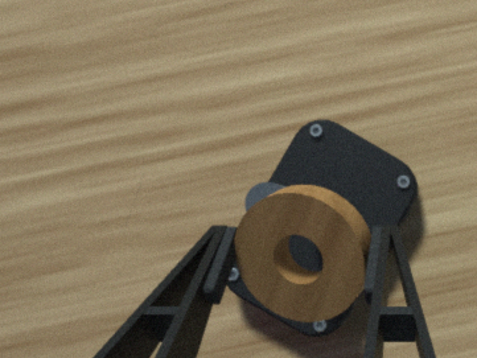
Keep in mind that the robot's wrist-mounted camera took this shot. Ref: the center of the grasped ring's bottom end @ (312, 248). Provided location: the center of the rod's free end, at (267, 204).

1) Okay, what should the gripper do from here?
Swing the grasped ring's tail end 19 degrees toward the top of the picture and 9 degrees toward the viewer, pivoting on its leading end. Move the grasped ring 8 mm toward the top of the picture and 12 mm away from the viewer. Then push it straight on.
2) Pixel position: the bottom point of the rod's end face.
(265, 226)
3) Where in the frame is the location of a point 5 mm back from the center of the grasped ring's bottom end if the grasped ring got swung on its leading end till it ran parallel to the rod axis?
(306, 248)
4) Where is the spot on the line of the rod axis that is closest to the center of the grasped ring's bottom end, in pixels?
(255, 201)
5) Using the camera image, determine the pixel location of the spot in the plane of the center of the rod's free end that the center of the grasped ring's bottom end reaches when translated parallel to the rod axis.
(320, 247)
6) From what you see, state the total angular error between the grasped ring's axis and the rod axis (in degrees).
22
